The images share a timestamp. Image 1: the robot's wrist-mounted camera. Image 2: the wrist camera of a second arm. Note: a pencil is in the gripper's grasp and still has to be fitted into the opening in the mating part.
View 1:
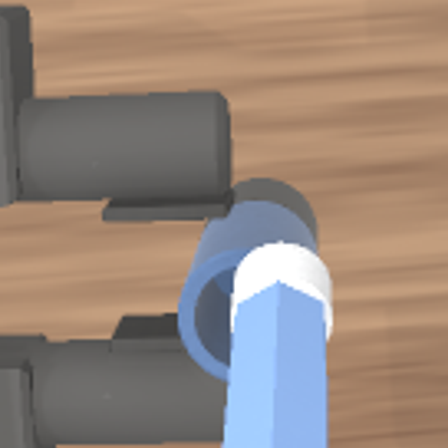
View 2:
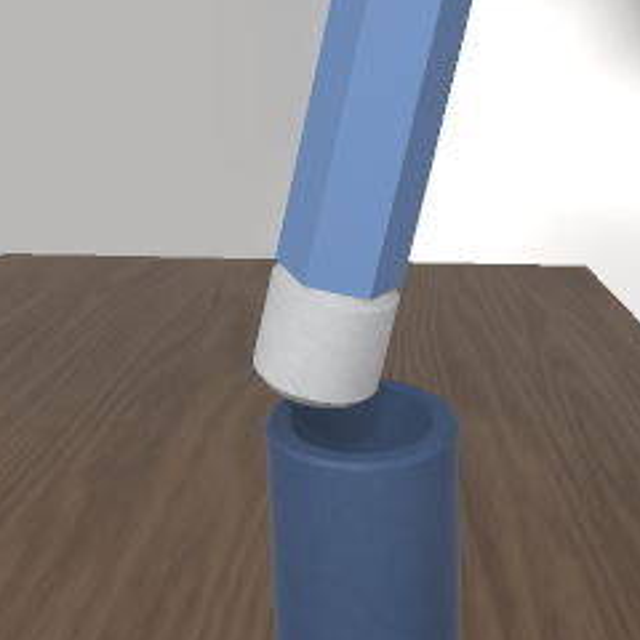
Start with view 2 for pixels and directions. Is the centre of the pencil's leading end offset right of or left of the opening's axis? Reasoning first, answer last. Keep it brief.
Leading end at [313, 382], opening at [361, 418]
Gap along the axis ≈ 1.1 mm
Pushed straight in, it lands at [313, 395]
Its miss has a component of 47.3 px left
Scale that way ≈ 12.73 px/mm
Offset = 47.3 / 12.73 = 3.7 mm
Final answer: Left
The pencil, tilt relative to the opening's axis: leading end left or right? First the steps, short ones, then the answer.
Leading end at [313, 382]
20 mm back along its center line: [367, 148]
If it were straight, that would be at [304, 141]
The difference has a component of 62.7 px right
At about 13.21 px/mm, that's 62.7 / 13.21 = 4.7 mm
Its rear end leans asin(4.7 / 20) = 14° that way, so its leading end points left
Final answer: Left
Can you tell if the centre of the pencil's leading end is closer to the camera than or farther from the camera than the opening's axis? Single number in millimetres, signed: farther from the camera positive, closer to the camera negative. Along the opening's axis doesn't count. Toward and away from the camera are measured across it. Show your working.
View 2: leading end at [313, 382], opening at [361, 418]
View 1: leading end at [282, 282], opening at [247, 317]
Let g be the gap along the axis, d the offset away from view 2's camera, and s the offset to the right in view 2
s ≈ -3.7 mm
In view 2 it looks 2.8 mm out along the axis: 0.89 g + 0.45 d + 0.01 s = 2.8
In view 1 it looks 3.0 mm across the axis (right is positive): 0.96 d + 0.26 s = 3.0
Solving: g = 1.1 mm, d = 4.1 mm
Final answer: 4.1
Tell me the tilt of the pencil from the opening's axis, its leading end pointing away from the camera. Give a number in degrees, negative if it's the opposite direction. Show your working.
If it were straight, the pencil would be seen about 64° from end-on
It's seen about 64° from end-on
Its rear end leans 64 - 64 = 0°
Final answer: 0
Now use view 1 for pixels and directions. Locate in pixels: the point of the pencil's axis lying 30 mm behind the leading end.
[277, 432]
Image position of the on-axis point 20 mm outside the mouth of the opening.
[238, 367]
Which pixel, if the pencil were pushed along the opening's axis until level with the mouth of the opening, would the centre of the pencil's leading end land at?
[282, 280]
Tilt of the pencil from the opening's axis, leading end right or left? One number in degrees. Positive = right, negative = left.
0
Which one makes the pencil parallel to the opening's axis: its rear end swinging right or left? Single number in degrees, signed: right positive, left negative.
0
